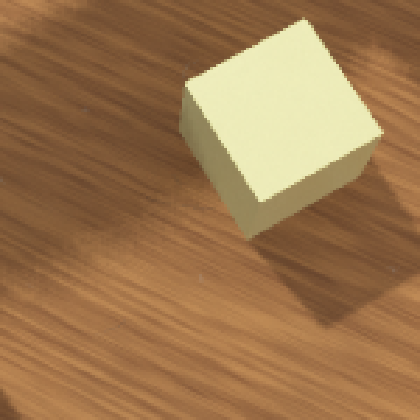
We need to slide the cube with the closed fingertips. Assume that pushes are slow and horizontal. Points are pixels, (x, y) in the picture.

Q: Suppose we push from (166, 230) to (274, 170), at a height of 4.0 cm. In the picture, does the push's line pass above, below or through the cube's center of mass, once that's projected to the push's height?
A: Below it

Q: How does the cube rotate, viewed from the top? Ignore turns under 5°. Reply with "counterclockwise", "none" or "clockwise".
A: counterclockwise
